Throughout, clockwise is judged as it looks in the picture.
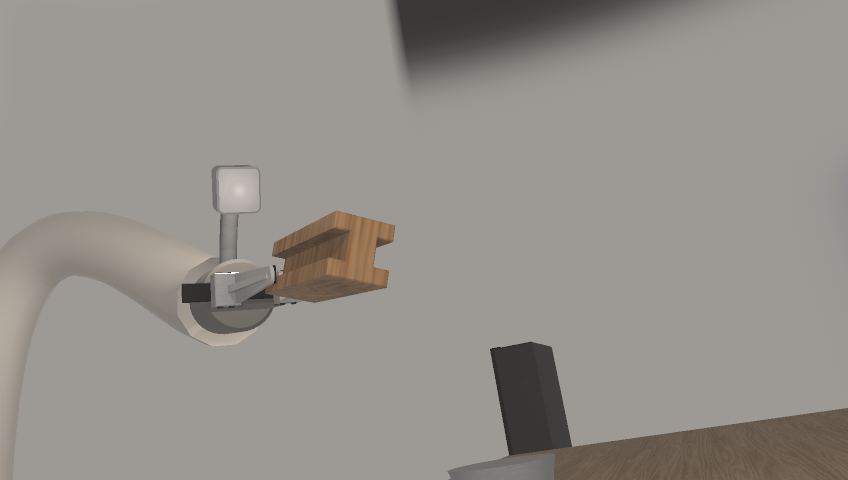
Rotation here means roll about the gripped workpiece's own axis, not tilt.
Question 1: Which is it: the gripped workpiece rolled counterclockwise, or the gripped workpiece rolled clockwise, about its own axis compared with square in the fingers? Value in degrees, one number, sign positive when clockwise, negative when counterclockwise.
13
